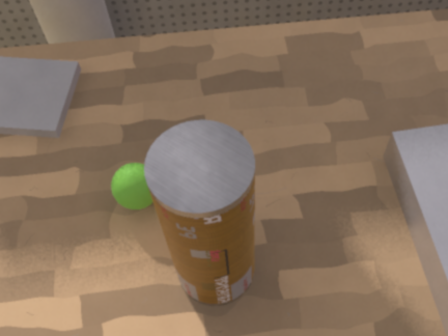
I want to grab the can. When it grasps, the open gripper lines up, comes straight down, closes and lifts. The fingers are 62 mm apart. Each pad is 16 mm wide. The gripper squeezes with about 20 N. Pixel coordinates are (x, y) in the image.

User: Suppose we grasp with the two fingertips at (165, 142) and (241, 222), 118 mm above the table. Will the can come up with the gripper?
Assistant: Yes
